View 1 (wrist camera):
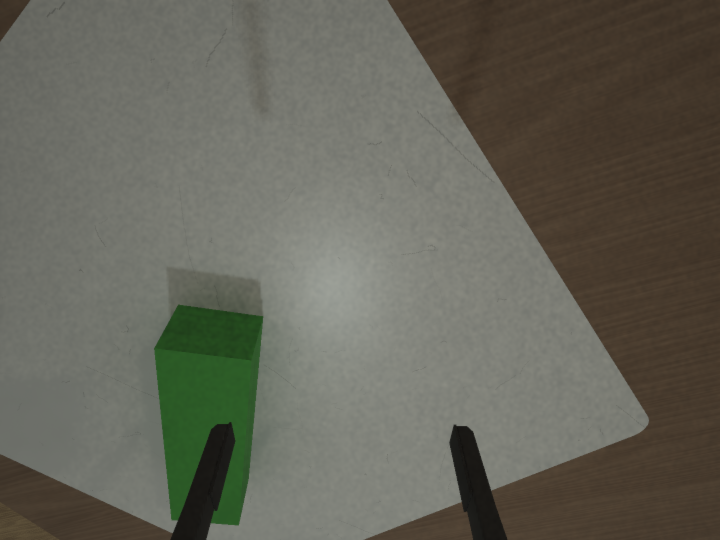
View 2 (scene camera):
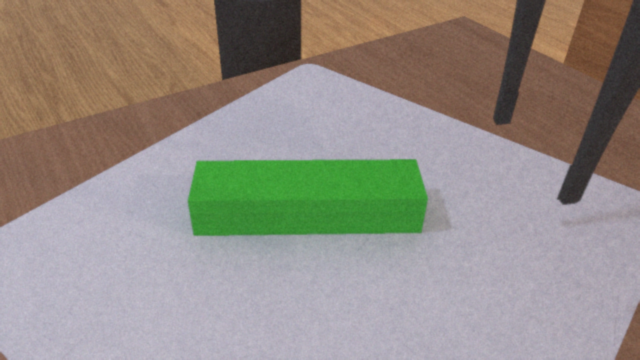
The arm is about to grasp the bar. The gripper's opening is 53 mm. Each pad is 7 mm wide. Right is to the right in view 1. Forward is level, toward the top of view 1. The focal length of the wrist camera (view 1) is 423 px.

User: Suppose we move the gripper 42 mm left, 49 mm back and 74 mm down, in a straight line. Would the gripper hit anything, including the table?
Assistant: Yes.

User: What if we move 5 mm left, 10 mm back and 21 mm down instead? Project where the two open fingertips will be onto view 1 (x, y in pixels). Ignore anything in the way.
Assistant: (237, 388) and (415, 390)

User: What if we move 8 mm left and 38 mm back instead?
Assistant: (226, 512) and (407, 513)

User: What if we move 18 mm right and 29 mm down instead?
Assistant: (316, 345) and (490, 347)

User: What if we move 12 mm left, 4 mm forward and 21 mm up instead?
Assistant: (140, 514) and (413, 515)

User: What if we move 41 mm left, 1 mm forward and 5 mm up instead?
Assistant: (50, 451) and (281, 453)

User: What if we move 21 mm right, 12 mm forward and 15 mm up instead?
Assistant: (313, 460) and (578, 462)

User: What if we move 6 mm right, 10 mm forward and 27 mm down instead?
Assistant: (273, 325) and (458, 328)
